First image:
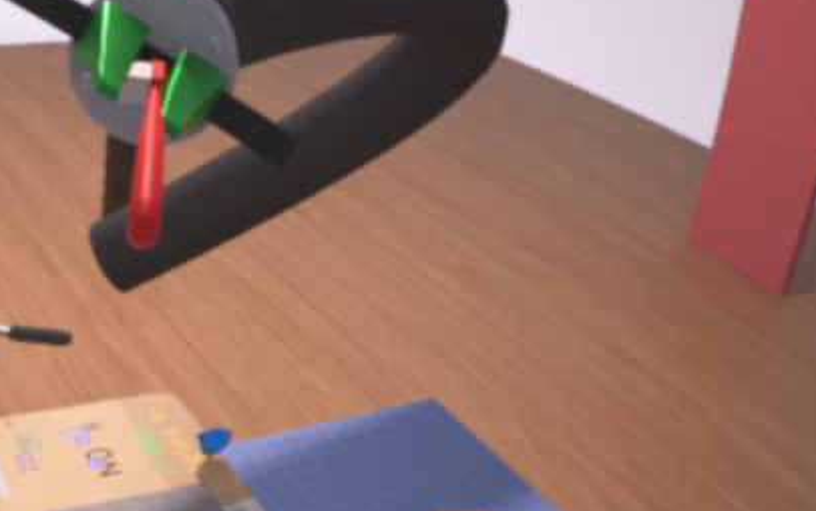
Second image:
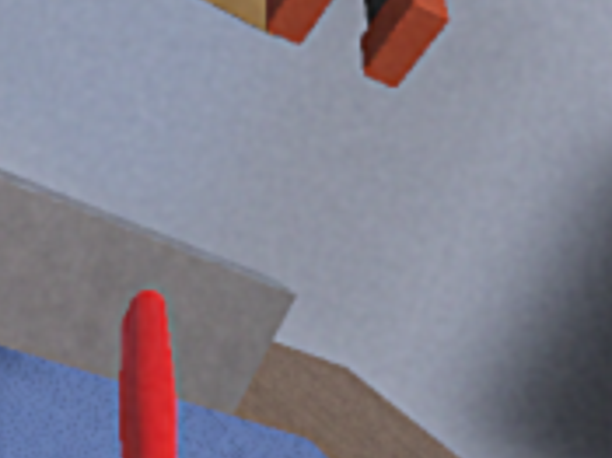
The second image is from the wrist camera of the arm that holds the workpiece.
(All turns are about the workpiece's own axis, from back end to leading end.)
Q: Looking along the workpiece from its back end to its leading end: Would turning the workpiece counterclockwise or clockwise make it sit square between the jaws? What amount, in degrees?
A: Counterclockwise, 24°

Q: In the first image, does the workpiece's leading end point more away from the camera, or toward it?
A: Toward
